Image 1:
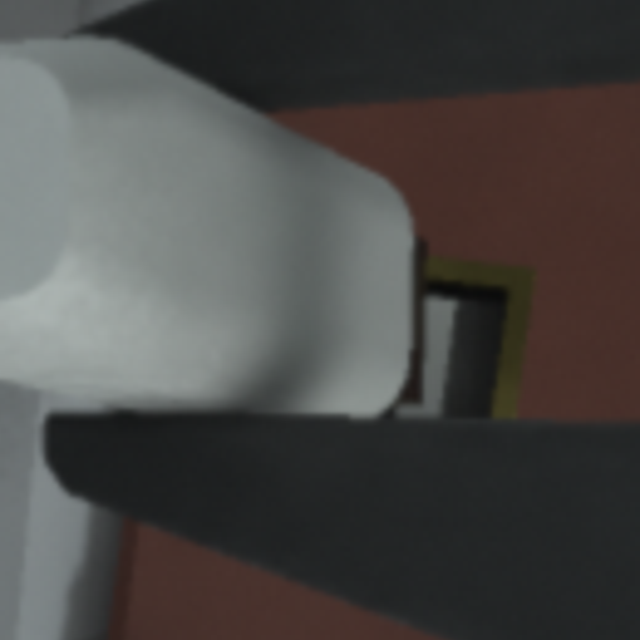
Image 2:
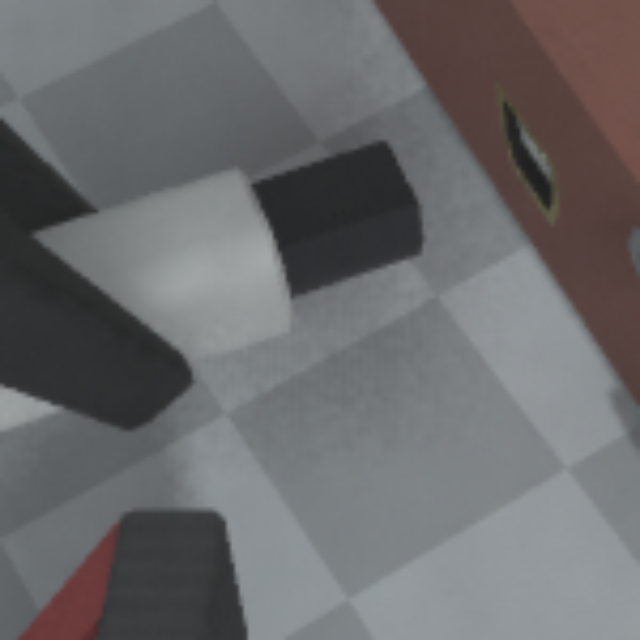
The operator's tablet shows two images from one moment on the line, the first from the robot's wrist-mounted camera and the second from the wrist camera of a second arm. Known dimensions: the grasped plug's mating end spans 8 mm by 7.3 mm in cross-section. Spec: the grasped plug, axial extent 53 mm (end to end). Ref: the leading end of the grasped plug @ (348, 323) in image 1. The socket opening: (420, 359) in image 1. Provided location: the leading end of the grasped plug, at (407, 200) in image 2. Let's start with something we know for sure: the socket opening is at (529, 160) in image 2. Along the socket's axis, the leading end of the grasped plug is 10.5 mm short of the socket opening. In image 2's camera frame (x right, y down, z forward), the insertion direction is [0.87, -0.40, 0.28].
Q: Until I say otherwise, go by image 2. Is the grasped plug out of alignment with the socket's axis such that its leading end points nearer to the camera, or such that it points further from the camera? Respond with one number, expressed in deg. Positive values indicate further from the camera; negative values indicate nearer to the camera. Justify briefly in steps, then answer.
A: If it were straight, the grasped plug would be seen about 79° from end-on
It's seen about 81° from end-on
Its tail end leans 81 - 79 = 2° further from the camera, so its leading end points nearer to the camera
Answer: -2
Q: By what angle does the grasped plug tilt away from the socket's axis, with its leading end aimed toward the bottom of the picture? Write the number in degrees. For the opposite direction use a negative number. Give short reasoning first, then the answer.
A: Leading end at (407, 200)
20 mm back along its center line: (173, 279)
If it were straight, that would be at (182, 302)
The difference has a component of 24.6 px toward the top of the picture
At about 12.49 px/mm, that's 24.6 / 12.49 = 2.0 mm
Its tail end leans asin(2.0 / 20) = 6° that way, so its leading end points toward the bottom of the picture
Answer: 6
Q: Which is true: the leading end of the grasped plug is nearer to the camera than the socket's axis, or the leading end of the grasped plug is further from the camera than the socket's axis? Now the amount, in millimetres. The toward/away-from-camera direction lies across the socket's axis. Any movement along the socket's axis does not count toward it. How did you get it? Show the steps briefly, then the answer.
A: Image 2: leading end at (407, 200), socket at (529, 160)
Image 1: leading end at (348, 323), socket at (420, 359)
Let g be the gap along the axis, d the offset away from image 2's camera, and s the offset downward in image 2
s ≈ -1.1 mm
In image 2 it looks 10.5 mm out along the axis: 0.97 g + 0.24 d = 10.5
In image 1 it looks -1.8 mm across the axis (down is positive): -0.69 d + 0.72 s = -1.8
Solving: g = 10.5 mm, d = 1.5 mm
Answer: 1.5 mm further
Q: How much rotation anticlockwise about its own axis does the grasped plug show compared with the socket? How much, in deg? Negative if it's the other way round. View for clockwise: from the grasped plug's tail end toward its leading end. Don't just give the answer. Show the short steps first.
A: Across its leading end, its midline runs from (391, 169) to (424, 232)
Matched to the socket, that would run from (390, 165) to (424, 236)
So it's rolled about 8° anticlockwise
Answer: 8
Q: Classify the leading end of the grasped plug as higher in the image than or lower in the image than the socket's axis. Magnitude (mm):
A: 1.1 mm higher
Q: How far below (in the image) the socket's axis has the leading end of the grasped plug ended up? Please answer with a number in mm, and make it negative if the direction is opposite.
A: -1.1
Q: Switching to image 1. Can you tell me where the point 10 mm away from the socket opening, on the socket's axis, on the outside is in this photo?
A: (359, 360)
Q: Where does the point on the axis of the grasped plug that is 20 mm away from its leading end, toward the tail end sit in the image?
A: (227, 280)
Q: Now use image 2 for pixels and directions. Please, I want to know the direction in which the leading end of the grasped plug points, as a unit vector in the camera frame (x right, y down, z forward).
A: [0.91, -0.31, 0.26]
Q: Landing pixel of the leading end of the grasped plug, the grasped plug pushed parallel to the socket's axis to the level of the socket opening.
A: (519, 150)
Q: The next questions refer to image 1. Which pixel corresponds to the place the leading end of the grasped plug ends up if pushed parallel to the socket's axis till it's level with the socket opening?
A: (412, 324)
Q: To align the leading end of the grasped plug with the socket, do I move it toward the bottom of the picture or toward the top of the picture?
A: down
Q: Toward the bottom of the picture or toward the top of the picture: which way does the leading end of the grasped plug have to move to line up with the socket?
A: down
